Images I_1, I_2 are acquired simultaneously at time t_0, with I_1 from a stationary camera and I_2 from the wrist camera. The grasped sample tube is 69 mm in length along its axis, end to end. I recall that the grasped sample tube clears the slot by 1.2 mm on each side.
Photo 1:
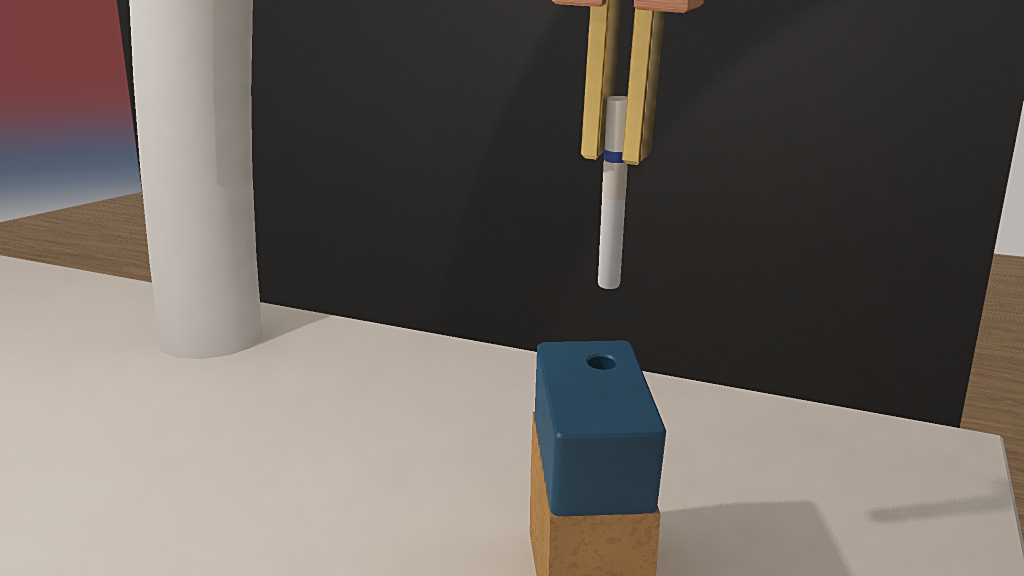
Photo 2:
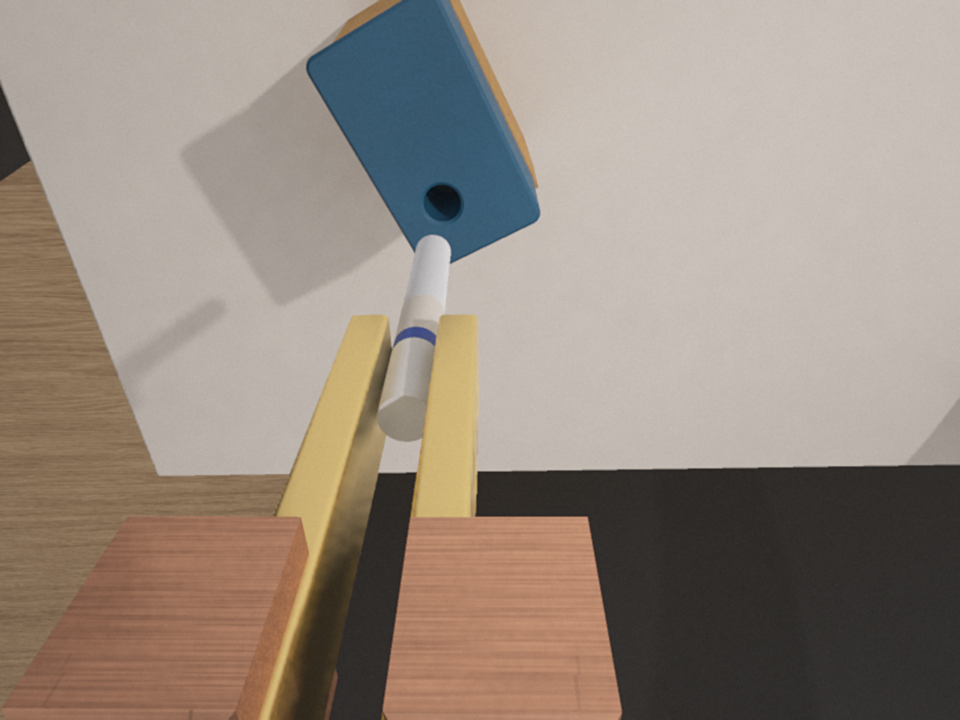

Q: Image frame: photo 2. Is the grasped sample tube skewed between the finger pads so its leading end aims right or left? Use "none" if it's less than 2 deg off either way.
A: none
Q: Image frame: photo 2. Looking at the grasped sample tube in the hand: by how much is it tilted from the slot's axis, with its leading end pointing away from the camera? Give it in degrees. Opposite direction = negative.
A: 0
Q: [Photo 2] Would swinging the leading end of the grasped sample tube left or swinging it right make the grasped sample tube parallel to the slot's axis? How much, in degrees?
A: 1 deg right
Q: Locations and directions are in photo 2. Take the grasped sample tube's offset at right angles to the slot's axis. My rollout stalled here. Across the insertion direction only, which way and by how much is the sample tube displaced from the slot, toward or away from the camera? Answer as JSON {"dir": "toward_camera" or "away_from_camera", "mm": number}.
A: {"dir": "away_from_camera", "mm": 1.6}
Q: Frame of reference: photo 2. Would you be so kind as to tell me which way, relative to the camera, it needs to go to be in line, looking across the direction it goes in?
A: Toward the camera
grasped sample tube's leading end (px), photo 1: (608, 284)
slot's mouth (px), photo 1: (601, 361)
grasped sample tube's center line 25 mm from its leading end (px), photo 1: (612, 221)
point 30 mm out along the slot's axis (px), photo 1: (607, 291)
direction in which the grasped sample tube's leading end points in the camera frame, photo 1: [0.00, 0.90, 0.43]
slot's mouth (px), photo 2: (442, 204)
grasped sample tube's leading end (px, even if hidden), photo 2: (433, 250)
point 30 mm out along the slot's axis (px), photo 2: (433, 240)
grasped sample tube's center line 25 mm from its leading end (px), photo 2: (426, 293)
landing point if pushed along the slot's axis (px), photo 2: (442, 209)
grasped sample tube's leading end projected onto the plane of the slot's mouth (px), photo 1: (603, 359)
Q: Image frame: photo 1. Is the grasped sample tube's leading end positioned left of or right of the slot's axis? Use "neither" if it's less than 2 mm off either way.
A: neither
